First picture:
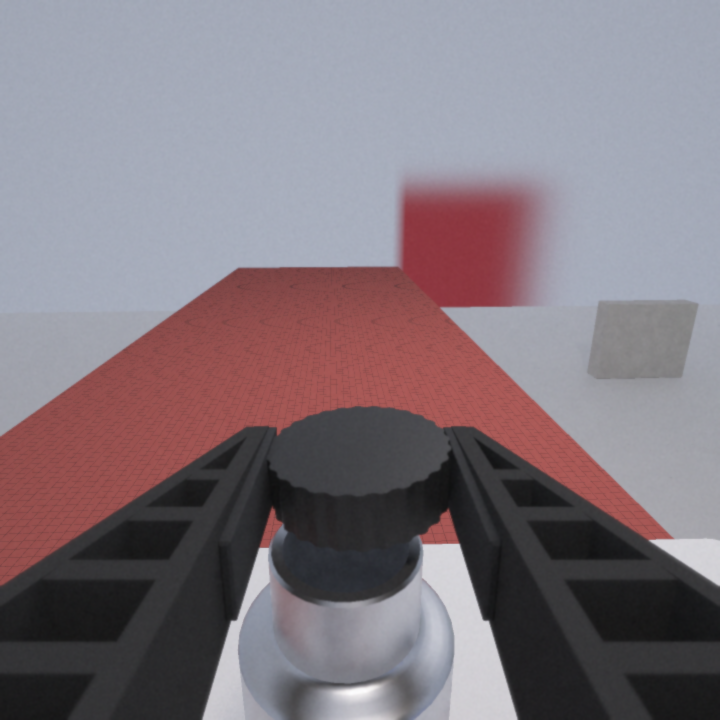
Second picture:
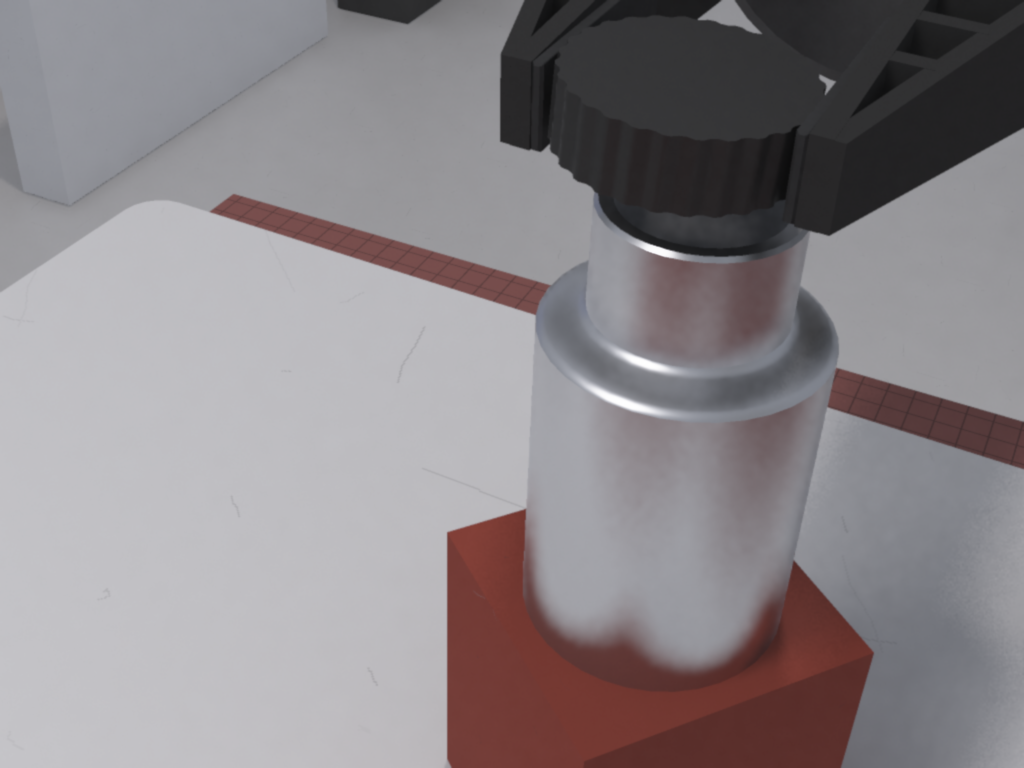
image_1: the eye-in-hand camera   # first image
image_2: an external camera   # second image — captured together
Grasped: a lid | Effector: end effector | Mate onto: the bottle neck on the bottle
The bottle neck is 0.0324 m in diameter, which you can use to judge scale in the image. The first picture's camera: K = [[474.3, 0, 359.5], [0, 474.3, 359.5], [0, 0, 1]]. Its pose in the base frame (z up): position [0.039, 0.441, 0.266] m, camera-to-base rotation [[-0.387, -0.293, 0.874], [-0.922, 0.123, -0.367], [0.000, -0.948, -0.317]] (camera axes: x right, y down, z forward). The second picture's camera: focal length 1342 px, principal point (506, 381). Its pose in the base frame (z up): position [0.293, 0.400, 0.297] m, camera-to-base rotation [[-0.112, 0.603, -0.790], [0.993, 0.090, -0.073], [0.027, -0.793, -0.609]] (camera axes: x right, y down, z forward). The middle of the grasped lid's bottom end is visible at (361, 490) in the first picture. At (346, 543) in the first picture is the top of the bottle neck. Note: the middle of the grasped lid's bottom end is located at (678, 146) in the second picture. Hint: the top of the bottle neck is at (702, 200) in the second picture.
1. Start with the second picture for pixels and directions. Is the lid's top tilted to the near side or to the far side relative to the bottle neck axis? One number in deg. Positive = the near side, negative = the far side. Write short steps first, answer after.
Bottom at (678, 146)
10 mm back along its center line: (689, 82)
If it were straight, that would be at (685, 81)
The difference has a component of 0.7 px to the near side
At about 3.1 px/mm, that's 0.7 / 3.1 = 0.2 mm
Its top leans asin(0.2 / 10) = 1° that way, so its bottom points to the far side
Final answer: 1
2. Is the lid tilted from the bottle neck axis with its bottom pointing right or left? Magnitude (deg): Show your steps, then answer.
Bottom at (678, 146)
10 mm back along its center line: (689, 82)
If it were straight, that would be at (685, 81)
The difference has a component of 3.4 px right
At about 7.31 px/mm, that's 3.4 / 7.31 = 0.5 mm
Its top leans asin(0.5 / 10) = 3° that way, so its bottom points left
Final answer: 3° left
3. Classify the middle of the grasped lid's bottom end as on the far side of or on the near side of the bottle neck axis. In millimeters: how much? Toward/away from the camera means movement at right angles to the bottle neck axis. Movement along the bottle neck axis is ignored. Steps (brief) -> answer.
The second picture: bottom at (678, 146), bottle neck at (702, 200)
The first picture: bottom at (361, 490), bottle neck at (346, 543)
Let g be the gap along the axis, d the offset away from the second picture's camera, and s the offset to the right in the second picture
s ≈ -4.5 mm
In the second picture it looks 7.1 mm out along the axis: 0.87 g + 0.49 d + 0.01 s = 7.1
In the first picture it looks 10.3 mm out along the axis: 0.77 g - 0.61 d - 0.19 s = 10.3
Solving: g = 9.9 mm, d = -3.0 mm
Final answer: 3.0 mm to the near side
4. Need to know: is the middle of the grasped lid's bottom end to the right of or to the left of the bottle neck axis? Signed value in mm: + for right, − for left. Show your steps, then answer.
Bottom at (678, 146), bottle neck at (702, 200)
Gap along the axis ≈ 9.9 mm
Pushed straight on, it lands at (671, 207)
Its miss has a component of 30.5 px left
Scale that way ≈ 6.83 px/mm
Offset = 30.5 / 6.83 = 4.5 mm
Final answer: -4.5
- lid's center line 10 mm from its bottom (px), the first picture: (358, 448)
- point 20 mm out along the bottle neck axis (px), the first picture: (345, 459)
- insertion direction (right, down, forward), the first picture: [0.00, 0.95, 0.32]
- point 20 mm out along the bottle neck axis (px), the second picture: (719, 74)
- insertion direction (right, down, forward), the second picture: [-0.03, 0.79, 0.61]
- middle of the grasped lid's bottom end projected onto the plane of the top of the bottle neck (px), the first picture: (361, 529)
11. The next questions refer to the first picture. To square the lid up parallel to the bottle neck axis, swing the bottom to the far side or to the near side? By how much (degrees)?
0°
